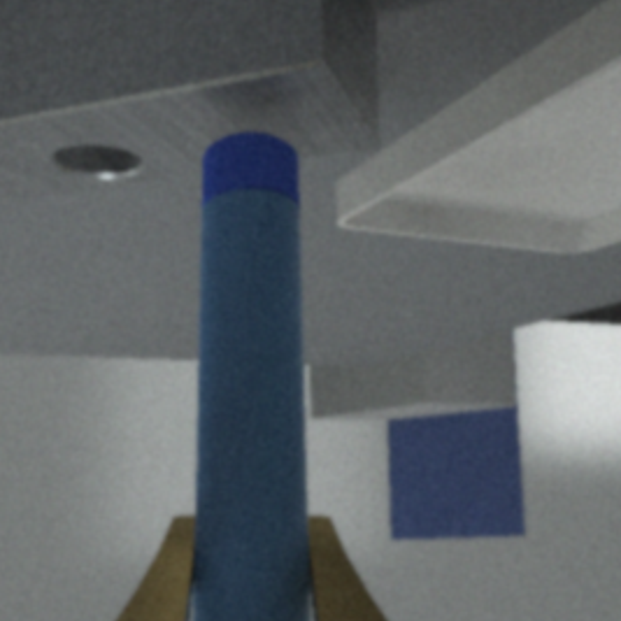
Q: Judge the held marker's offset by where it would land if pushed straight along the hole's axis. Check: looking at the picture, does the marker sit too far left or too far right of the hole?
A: Too far right

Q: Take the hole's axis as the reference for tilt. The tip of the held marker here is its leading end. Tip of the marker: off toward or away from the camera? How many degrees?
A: Away, 11°

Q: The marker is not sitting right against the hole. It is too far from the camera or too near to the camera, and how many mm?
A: Too near to the camera, by 24.9 mm.

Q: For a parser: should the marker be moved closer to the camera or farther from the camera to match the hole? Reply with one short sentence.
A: It should be moved farther from the camera.
